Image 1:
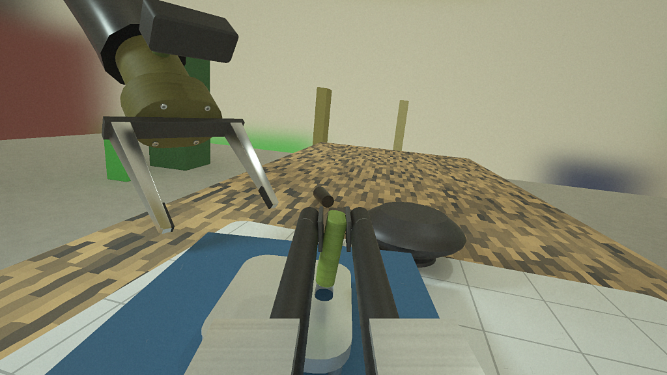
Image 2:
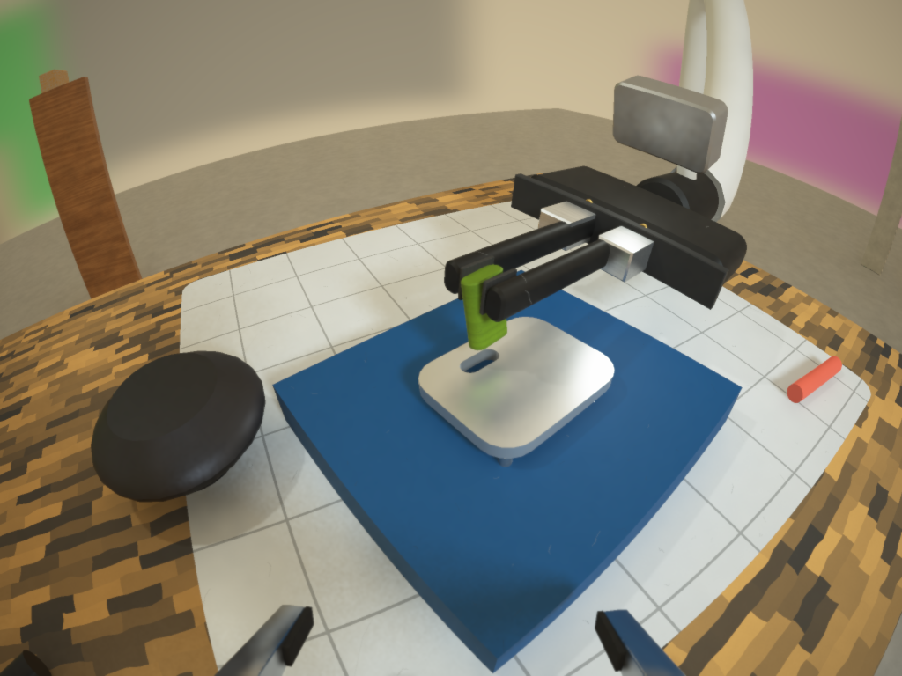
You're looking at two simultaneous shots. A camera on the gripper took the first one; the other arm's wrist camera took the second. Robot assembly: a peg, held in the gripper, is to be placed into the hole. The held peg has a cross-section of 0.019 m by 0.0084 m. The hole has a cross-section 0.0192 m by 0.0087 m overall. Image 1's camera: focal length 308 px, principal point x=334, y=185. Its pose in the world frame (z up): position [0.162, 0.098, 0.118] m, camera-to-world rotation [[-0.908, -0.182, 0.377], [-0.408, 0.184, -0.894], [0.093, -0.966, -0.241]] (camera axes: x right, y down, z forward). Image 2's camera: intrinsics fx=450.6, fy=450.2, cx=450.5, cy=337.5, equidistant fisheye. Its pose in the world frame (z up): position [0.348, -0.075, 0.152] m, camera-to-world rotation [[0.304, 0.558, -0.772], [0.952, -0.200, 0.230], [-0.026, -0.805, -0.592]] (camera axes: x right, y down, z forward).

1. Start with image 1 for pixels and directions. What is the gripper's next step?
Swing the peg's top 6 degrees left and 3 degrees to the near side, pivoting on its tip. Twist it 3 degrees clockwise, as seen from its top. Move the peg 5 mm to the far side. Then push it straight in.

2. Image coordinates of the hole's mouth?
x=324, y=289

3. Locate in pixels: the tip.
x=325, y=277

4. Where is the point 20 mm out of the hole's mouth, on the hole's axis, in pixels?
x=328, y=250

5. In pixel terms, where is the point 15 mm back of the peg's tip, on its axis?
x=331, y=247

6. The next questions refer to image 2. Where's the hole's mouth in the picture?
x=479, y=360

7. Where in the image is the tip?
x=488, y=339

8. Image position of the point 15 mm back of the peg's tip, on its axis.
x=485, y=307

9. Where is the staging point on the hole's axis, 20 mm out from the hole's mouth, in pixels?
x=480, y=320

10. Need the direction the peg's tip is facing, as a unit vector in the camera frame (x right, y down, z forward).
[0.13, 0.82, 0.55]

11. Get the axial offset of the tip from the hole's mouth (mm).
9 mm

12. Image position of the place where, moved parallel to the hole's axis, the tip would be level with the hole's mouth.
x=488, y=356

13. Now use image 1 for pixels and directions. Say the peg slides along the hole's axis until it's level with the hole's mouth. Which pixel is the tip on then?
x=323, y=294
